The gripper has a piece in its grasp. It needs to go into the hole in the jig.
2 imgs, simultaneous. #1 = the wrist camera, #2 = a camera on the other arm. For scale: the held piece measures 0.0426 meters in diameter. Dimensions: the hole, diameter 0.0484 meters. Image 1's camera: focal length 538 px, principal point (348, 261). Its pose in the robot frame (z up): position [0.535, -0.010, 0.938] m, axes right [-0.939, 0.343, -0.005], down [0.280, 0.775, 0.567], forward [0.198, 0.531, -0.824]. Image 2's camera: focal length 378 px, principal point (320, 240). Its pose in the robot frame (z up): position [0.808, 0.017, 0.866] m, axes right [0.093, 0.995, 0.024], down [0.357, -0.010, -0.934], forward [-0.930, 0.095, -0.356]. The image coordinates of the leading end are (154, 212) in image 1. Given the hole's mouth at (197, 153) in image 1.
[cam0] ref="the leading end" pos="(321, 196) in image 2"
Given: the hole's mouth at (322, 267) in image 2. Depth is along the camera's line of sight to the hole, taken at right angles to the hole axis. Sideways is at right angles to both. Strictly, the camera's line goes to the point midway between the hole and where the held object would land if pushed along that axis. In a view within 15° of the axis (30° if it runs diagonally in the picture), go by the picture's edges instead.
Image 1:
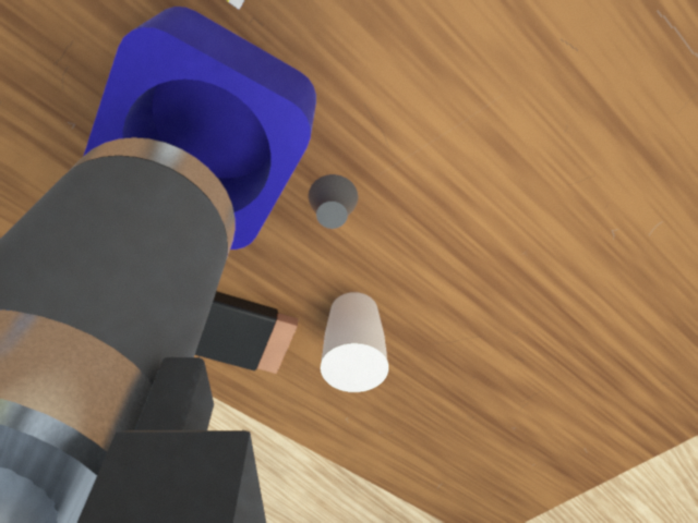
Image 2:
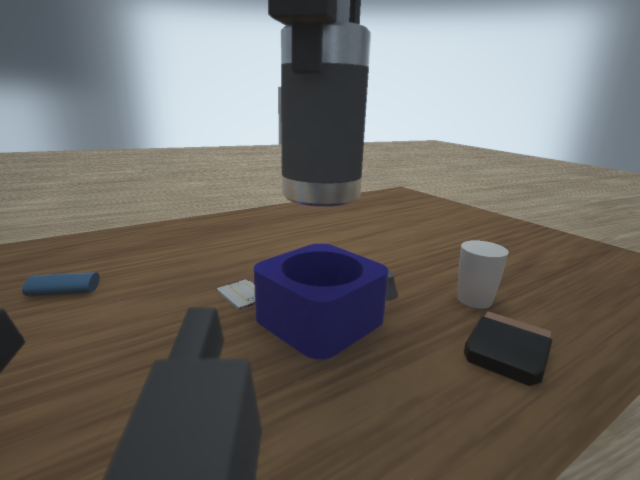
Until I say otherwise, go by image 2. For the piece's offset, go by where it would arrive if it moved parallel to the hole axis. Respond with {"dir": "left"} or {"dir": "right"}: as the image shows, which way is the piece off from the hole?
{"dir": "left"}

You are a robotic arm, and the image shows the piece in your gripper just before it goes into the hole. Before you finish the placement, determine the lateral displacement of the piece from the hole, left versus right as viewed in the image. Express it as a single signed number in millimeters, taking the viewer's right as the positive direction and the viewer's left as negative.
-1.9 mm
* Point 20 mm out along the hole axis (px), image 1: (181, 180)
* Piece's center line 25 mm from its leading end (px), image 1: (121, 267)
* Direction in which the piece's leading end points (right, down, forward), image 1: [0.00, -0.57, 0.82]
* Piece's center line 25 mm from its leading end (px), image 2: (322, 150)
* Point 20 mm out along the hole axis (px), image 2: (323, 235)
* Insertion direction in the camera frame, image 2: [-0.02, 0.93, 0.36]
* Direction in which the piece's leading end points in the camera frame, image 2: [-0.03, 0.93, 0.36]
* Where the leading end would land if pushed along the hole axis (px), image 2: (319, 267)
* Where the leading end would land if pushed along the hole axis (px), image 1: (194, 148)
